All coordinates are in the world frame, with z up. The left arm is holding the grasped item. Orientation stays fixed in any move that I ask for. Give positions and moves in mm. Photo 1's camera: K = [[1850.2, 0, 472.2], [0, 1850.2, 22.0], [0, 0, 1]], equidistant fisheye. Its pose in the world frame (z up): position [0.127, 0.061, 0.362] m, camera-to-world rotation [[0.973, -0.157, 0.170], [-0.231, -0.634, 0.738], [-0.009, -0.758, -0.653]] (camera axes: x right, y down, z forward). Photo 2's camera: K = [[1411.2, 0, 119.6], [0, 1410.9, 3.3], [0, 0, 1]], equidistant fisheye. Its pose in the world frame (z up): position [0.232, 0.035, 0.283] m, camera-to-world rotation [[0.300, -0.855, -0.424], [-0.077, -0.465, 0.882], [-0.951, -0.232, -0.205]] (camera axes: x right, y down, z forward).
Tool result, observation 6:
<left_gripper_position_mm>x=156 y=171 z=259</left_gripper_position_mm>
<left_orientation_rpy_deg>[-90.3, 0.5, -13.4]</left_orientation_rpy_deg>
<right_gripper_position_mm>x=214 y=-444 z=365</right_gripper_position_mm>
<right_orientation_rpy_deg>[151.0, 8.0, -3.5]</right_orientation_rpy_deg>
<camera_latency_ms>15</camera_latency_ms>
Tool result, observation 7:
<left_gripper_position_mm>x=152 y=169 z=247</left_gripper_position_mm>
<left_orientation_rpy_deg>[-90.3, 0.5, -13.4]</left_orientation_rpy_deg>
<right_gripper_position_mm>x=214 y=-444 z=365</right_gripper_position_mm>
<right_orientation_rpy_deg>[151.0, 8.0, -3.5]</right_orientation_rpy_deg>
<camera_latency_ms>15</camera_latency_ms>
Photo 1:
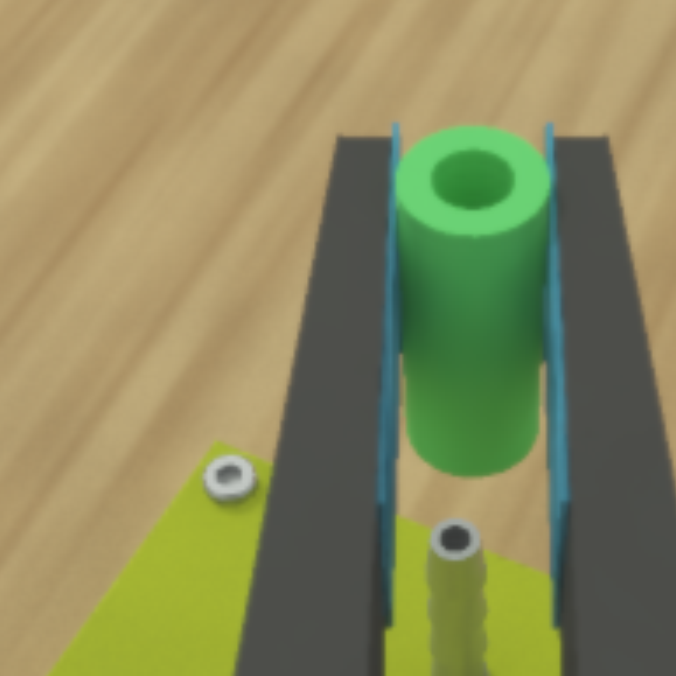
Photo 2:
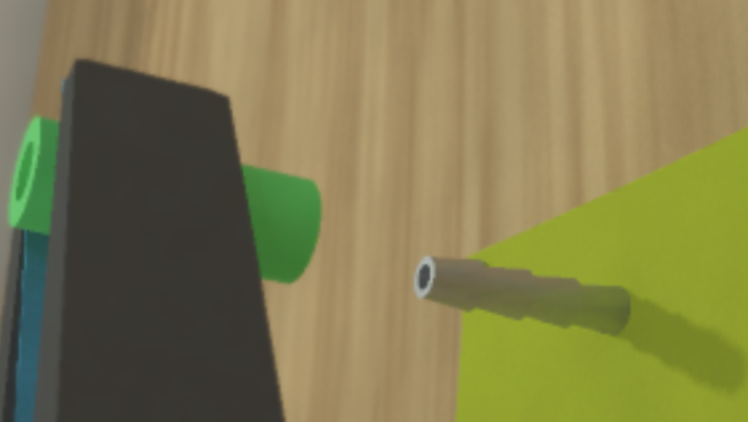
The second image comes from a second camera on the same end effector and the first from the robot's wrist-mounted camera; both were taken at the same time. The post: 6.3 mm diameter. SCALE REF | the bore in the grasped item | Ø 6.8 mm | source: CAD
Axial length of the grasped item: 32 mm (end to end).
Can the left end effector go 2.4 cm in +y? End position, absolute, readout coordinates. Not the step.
x=152 y=193 z=247
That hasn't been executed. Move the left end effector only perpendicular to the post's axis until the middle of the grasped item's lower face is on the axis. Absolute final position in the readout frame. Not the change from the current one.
x=150 y=168 z=247
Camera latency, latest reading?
15 ms
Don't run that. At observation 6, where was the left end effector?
x=156 y=171 z=259
